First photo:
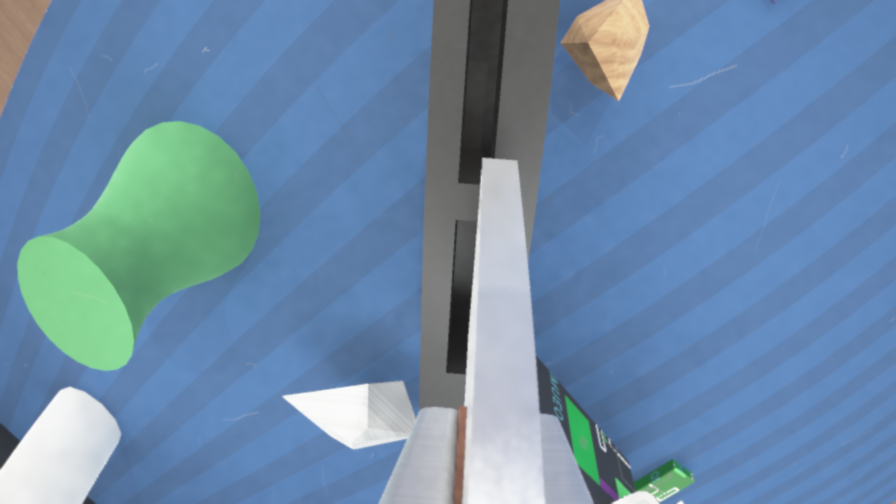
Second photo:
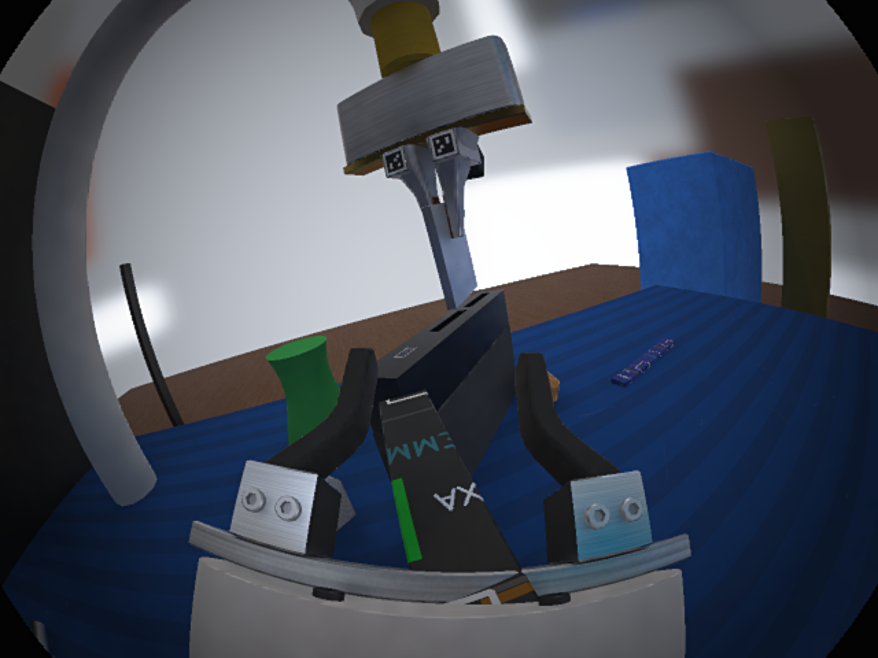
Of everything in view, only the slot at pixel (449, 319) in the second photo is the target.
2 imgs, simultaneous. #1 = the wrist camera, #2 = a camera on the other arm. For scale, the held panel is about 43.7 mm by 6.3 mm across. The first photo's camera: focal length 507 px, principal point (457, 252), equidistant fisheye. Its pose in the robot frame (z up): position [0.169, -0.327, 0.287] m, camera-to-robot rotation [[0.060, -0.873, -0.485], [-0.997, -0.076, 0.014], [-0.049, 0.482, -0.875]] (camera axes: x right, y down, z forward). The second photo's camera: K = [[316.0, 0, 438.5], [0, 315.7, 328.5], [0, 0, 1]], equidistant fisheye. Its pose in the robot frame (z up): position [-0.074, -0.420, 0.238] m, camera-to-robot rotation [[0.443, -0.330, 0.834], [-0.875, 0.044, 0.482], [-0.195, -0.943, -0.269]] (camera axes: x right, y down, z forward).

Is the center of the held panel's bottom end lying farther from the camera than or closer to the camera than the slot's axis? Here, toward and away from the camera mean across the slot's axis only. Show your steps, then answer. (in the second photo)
The second photo: leading end at (464, 297), slot at (449, 319)
The first photo: leading end at (490, 257), slot at (465, 305)
Let g be the gap along the axis, d the offset away from the second photo's camera, and s the offset to the right in the second photo
s ≈ 12.2 mm
In the second photo it looks 13.3 mm out along the axis: 0.97 g + 0.25 d - 0.01 s = 13.3
In the first photo it looks -10.1 mm out along the axis: 0.57 g - 0.74 d - 0.35 s = -10.1
Solving: g = 9.9 mm, d = 15.5 mm
Final answer: Farther
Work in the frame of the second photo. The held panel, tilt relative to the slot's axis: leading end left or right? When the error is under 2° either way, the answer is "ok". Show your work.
Leading end at (464, 297)
50 mm back along its center line: (446, 225)
If it were straight, that would be at (450, 224)
The difference has a component of 3.9 px left
At about 1.54 px/mm, that's 3.9 / 1.54 = 2.5 mm
Its tail end leans asin(2.5 / 50) = 3° that way, so its leading end points right
Final answer: Right
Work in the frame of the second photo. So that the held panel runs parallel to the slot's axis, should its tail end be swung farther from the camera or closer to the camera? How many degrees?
Farther, 6°
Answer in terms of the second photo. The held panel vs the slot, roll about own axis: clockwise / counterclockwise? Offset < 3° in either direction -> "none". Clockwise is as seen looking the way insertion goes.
none
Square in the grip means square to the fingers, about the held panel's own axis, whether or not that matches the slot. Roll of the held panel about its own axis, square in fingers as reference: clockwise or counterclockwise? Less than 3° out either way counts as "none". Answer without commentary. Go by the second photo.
none
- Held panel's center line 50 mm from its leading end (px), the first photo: (486, 480)
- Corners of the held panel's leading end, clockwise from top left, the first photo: (482, 157), (517, 160), (495, 335), (468, 333)
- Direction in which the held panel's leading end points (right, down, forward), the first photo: [0.06, -0.58, 0.81]
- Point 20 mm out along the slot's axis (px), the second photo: (443, 289)
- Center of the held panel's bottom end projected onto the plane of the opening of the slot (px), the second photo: (466, 311)
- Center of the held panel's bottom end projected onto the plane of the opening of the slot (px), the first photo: (490, 235)
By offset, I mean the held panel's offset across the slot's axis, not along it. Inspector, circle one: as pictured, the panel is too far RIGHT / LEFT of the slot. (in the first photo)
Right
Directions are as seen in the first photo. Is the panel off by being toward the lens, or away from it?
Toward the lens, 19.0 mm.
